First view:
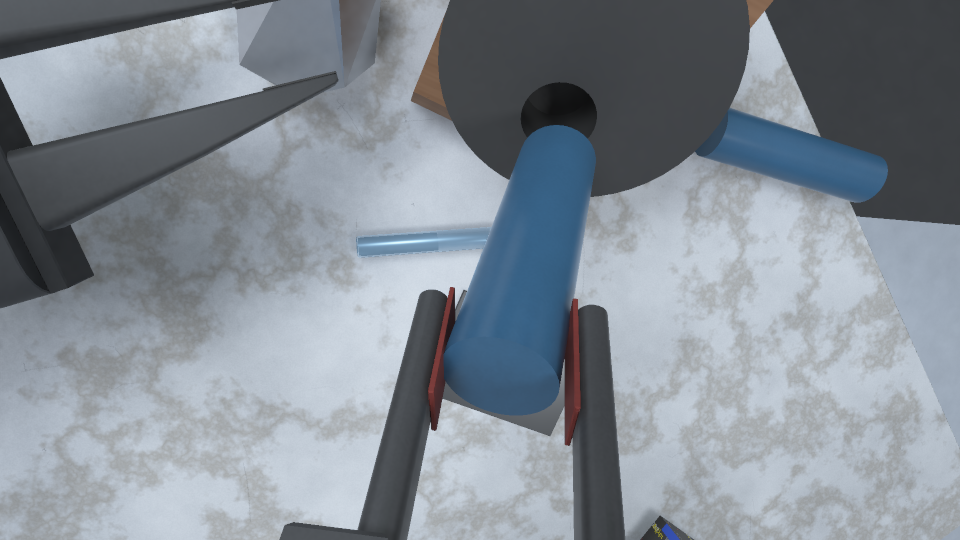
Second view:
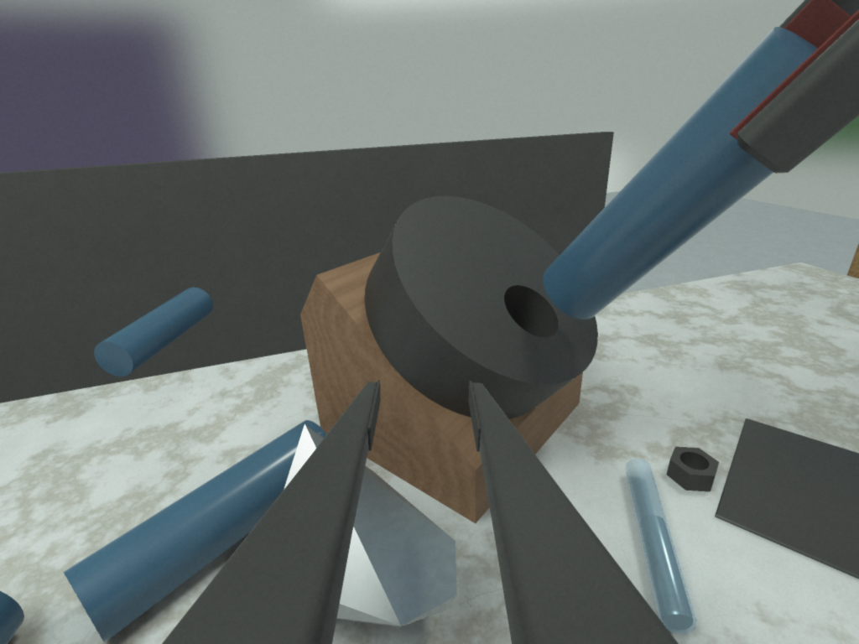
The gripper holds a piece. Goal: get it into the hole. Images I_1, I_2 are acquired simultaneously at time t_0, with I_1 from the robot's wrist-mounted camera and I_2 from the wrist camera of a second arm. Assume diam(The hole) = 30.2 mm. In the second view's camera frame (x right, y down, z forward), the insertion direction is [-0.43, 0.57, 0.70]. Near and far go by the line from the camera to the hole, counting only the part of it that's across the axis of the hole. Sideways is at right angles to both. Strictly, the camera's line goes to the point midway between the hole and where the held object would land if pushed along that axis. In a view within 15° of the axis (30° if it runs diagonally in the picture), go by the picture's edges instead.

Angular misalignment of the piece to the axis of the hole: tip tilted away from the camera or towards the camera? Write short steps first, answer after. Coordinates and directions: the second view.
Tip at (571, 291)
50 mm back along its center line: (657, 211)
If it were straight, that would be at (662, 205)
The difference has a component of 6.2 px towards the camera
At about 0.93 px/mm, that's 6.2 / 0.93 = 6.7 mm
Its rear end leans asin(6.7 / 50) = 8° that way, so its tip points away from the camera
Final answer: away

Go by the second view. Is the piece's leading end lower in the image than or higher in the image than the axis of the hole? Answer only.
lower

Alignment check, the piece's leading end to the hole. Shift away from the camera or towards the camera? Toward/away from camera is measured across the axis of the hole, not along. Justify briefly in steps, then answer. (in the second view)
The second view: tip at (571, 291), hole at (531, 310)
The first view: tip at (557, 160), hole at (558, 118)
Let g be the gap along the axis, d the offset away from the second view's camera, and s the offset downward in the second view
s ≈ 6.2 mm
In the second view it looks 18.0 mm out along the axis: 0.82 g + 0.57 d - 0.01 s = 18.0
In the first view it looks -0.3 mm across the axis (right is positive): 0.9 d - 0.43 s = -0.3
Solving: g = 20.2 mm, d = 2.6 mm
Final answer: towards

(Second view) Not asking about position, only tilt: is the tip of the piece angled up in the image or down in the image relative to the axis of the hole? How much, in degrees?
0°
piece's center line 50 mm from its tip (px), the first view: (536, 239)
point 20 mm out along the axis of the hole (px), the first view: (558, 144)
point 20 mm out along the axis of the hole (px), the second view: (558, 283)
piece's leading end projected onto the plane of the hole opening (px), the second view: (543, 317)
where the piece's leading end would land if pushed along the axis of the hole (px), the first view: (557, 133)
